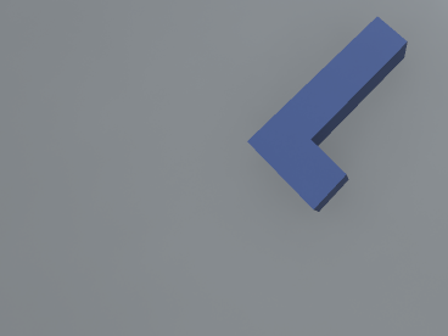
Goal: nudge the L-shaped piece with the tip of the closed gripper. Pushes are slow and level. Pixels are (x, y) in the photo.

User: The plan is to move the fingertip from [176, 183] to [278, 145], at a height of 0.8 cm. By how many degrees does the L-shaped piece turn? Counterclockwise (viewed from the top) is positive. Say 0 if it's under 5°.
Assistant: 0
